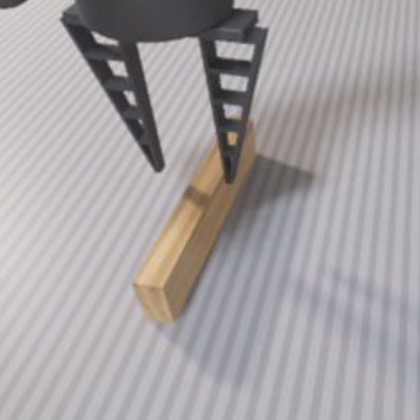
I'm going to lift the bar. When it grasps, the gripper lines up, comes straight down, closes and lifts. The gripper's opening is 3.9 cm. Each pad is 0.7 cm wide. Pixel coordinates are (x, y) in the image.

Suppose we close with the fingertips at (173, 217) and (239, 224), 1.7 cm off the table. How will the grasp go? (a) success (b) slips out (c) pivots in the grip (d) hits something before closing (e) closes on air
a
